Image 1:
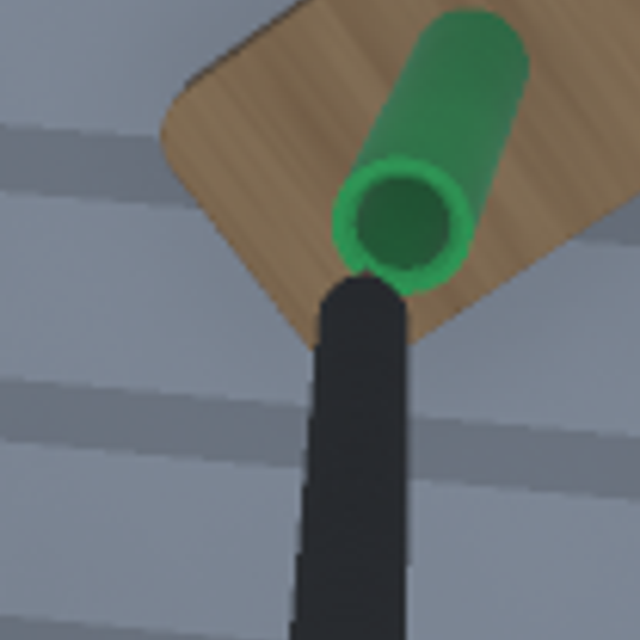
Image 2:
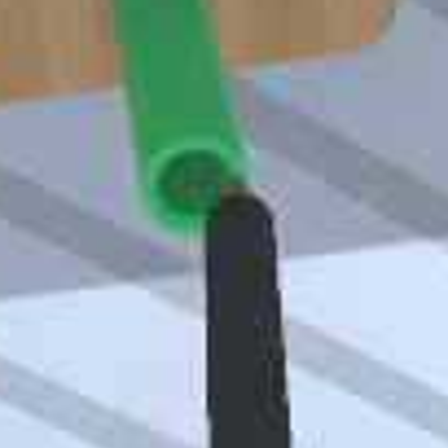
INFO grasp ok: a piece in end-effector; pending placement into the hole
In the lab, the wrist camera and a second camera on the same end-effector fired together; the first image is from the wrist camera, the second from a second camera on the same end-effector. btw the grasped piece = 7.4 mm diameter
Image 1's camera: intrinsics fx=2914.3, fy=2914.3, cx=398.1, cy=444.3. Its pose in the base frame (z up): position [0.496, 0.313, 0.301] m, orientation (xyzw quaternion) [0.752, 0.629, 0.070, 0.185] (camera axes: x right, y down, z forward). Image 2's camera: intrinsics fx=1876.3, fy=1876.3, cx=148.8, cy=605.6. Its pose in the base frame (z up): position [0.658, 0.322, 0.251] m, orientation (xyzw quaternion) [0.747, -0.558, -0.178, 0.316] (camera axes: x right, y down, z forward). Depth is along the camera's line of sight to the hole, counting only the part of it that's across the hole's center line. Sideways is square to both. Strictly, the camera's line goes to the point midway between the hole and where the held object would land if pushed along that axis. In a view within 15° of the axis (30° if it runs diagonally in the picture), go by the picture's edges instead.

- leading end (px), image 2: (237, 177)
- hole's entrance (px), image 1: (401, 226)
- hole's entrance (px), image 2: (195, 187)
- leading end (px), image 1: (365, 272)
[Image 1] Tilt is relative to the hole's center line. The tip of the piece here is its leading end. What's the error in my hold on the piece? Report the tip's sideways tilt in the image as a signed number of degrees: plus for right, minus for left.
-7°
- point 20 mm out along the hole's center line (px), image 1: (369, 301)
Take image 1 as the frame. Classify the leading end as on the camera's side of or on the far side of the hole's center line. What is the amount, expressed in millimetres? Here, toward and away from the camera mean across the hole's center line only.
4.6 mm to the far side
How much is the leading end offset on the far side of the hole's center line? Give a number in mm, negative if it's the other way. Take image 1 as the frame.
4.6
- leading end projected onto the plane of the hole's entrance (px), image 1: (367, 267)
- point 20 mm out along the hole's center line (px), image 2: (215, 284)
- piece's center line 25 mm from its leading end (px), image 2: (242, 287)
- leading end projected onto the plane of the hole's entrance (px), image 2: (235, 171)
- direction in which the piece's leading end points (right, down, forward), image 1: [0.00, -0.38, 0.93]
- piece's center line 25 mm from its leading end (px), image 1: (360, 376)
